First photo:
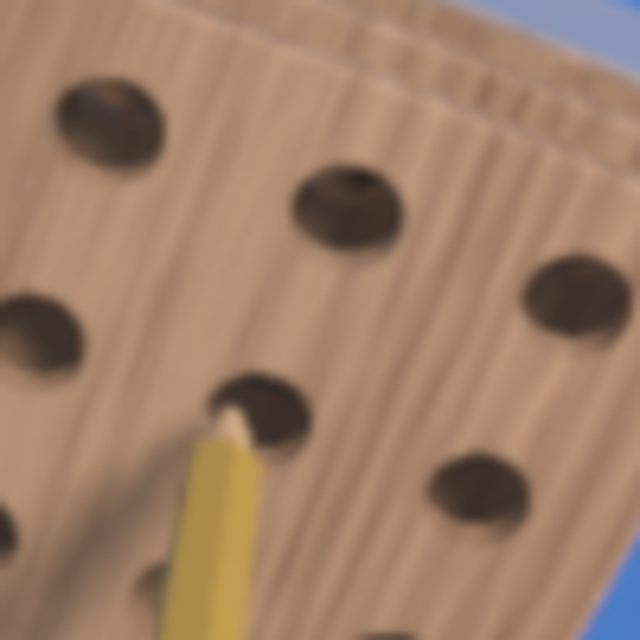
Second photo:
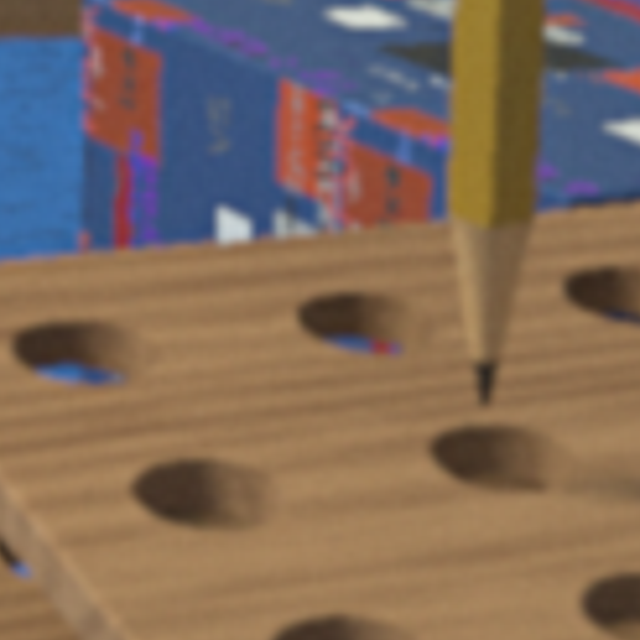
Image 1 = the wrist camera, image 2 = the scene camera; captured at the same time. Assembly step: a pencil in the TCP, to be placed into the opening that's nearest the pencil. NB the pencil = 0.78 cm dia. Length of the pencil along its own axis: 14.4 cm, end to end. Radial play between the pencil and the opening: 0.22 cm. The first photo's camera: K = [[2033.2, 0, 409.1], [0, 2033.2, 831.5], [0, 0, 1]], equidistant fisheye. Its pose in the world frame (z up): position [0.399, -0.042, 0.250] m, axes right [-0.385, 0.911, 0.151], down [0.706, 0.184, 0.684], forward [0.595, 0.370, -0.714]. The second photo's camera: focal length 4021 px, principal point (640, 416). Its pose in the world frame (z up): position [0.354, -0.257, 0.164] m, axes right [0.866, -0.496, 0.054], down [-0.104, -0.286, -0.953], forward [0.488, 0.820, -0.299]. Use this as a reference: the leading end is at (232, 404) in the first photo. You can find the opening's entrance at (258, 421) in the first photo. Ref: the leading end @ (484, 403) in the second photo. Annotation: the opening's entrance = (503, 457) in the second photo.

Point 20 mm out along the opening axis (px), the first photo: (245, 516)
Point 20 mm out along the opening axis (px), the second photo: (534, 232)
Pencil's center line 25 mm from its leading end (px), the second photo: (496, 117)
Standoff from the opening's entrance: 7 mm
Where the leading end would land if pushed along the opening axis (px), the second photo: (473, 487)
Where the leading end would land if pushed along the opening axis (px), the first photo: (237, 371)
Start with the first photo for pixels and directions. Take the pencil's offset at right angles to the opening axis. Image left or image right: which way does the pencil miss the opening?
Image left
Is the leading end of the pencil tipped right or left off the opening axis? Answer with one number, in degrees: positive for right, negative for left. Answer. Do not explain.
0
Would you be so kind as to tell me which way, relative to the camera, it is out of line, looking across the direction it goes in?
Toward the camera
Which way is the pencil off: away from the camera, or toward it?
toward
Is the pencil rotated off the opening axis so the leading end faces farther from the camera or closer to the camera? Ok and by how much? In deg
Farther, 6 deg
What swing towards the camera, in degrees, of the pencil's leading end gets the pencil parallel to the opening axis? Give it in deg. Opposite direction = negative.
6
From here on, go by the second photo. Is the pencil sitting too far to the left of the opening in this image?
Yes
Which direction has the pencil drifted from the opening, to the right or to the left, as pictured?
It has drifted to the left.
